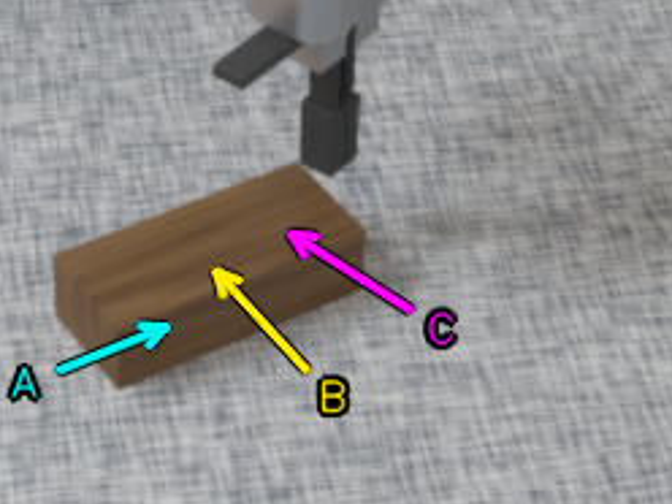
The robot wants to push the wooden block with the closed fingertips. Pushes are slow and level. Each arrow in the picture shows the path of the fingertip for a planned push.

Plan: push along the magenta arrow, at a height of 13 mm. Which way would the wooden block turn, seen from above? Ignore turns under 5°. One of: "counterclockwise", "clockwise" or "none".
counterclockwise

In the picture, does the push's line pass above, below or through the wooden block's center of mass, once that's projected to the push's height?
Above it

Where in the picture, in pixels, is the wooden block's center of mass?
(209, 273)

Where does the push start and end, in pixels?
From (409, 309) to (291, 234)
